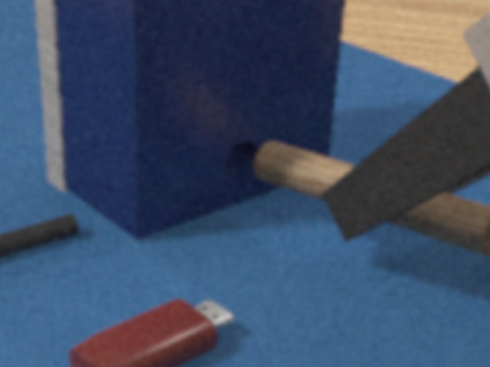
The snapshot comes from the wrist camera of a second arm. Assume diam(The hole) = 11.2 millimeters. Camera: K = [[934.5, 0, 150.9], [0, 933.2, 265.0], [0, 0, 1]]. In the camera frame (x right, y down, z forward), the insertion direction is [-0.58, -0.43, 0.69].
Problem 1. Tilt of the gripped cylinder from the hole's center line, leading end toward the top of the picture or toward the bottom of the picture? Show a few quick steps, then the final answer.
Leading end at (268, 161)
50 mm back along its center line: (435, 214)
If it were straight, that would be at (419, 241)
The difference has a component of 32.0 px toward the top of the picture
At about 4.59 px/mm, that's 32.0 / 4.59 = 7.0 mm
Its tail end leans asin(7.0 / 50) = 8° that way, so its leading end points toward the bottom of the picture
So: down

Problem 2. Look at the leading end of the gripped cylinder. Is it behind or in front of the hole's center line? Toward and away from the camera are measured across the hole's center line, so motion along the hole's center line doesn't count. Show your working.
Leading end at (268, 161), hole at (241, 161)
Gap along the axis ≈ 2.7 mm
Pushed straight in, it lands at (261, 157)
Its miss has a component of 16.2 px away from the viewer
Scale that way ≈ 2.59 px/mm
Offset = 16.2 / 2.59 = 6.3 mm
So: behind

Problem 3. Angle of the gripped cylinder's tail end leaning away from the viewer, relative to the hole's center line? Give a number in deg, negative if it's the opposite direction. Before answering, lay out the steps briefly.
Leading end at (268, 161)
50 mm back along its center line: (435, 214)
If it were straight, that would be at (419, 241)
The difference has a component of 2.6 px away from the viewer
At about 2.39 px/mm, that's 2.6 / 2.39 = 1.1 mm
Its tail end leans asin(1.1 / 50) = 1° that way, so its leading end points toward the viewer
So: 1
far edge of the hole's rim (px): (253, 168)
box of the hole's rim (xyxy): [224, 140, 257, 181]
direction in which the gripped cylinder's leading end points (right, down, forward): [-0.65, -0.31, 0.69]
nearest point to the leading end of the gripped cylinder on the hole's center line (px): (247, 165)
